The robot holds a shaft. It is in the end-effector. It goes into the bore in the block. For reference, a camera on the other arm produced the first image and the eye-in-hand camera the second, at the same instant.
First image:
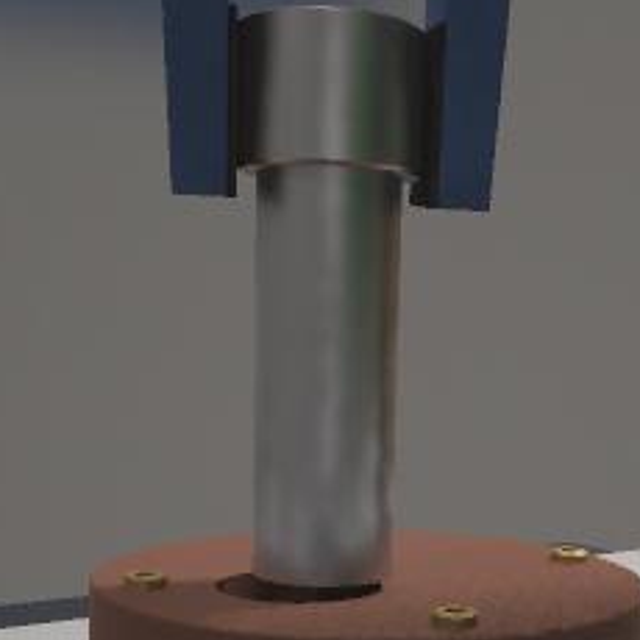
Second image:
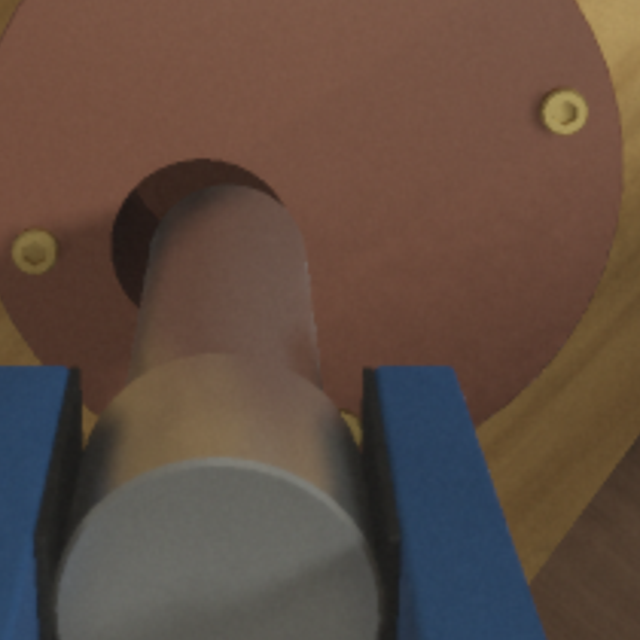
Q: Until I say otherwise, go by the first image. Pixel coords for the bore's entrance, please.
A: (299, 585)
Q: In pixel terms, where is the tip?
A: (322, 572)
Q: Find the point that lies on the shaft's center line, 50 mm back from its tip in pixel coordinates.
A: (328, 250)
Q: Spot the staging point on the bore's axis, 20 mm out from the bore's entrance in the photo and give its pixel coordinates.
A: (301, 459)
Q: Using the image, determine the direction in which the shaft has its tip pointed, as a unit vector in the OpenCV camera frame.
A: [-0.03, 0.99, 0.14]
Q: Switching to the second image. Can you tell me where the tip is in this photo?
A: (227, 259)
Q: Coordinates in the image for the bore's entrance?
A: (202, 247)
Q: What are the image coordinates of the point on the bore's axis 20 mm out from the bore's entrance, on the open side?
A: (198, 302)
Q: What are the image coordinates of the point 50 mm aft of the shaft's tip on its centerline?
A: (223, 430)
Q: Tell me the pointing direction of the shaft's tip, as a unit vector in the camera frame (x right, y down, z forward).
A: [0.00, -0.18, 0.98]
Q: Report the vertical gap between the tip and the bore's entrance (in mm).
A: 2.2 mm
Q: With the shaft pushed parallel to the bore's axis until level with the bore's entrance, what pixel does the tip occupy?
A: (228, 253)
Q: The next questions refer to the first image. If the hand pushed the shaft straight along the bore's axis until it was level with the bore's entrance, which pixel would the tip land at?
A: (322, 586)
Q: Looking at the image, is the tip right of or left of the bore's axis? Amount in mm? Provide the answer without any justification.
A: right, 3.7 mm
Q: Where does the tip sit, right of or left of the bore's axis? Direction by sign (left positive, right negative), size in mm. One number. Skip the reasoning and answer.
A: -3.7
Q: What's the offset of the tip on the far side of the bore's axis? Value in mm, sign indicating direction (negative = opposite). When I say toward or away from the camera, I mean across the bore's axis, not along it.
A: -0.7
